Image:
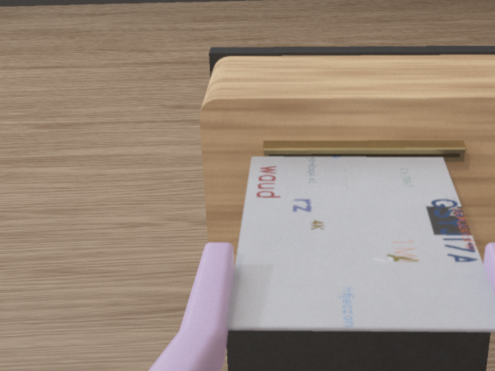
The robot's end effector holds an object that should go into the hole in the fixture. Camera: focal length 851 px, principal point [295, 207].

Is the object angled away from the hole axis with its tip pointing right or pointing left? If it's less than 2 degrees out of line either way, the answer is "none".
none
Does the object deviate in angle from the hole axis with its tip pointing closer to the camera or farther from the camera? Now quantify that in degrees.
2 degrees farther
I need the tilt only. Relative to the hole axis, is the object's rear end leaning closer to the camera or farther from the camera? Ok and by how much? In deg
2 degrees closer
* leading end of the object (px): [347, 158]
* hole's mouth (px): [364, 156]
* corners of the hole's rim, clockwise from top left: [272, 154], [456, 153], [456, 157], [272, 158]
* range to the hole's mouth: 24.3 cm
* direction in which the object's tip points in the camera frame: [0.01, -0.44, 0.90]
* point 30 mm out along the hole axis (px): [370, 204]
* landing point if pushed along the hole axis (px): [346, 156]
